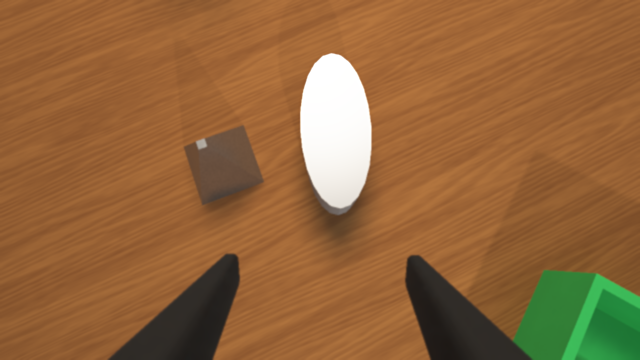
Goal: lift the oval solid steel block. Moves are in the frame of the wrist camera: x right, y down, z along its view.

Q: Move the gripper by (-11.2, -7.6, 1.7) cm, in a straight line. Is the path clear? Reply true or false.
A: true
